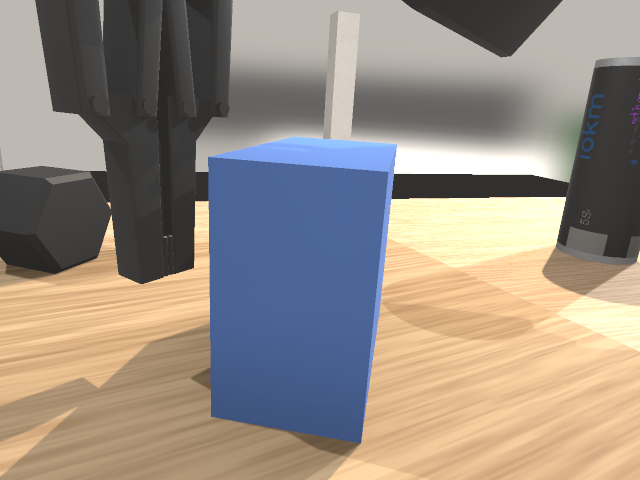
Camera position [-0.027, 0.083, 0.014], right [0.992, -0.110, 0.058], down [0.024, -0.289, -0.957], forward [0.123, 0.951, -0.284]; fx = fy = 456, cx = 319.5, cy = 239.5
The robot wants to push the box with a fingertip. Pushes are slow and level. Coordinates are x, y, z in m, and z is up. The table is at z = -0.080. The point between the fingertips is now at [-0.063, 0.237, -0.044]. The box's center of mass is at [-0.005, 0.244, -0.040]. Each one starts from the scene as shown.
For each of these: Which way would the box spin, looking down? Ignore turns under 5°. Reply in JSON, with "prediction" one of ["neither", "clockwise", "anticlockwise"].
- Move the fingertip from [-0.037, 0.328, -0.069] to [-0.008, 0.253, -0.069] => {"prediction": "clockwise"}
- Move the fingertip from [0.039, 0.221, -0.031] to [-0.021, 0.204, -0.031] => {"prediction": "clockwise"}
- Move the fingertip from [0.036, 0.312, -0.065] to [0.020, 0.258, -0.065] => {"prediction": "clockwise"}
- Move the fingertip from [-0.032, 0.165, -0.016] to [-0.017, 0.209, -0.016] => {"prediction": "neither"}
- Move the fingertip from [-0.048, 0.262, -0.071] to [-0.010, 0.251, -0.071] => {"prediction": "clockwise"}
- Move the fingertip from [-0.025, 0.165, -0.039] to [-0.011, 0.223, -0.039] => {"prediction": "neither"}
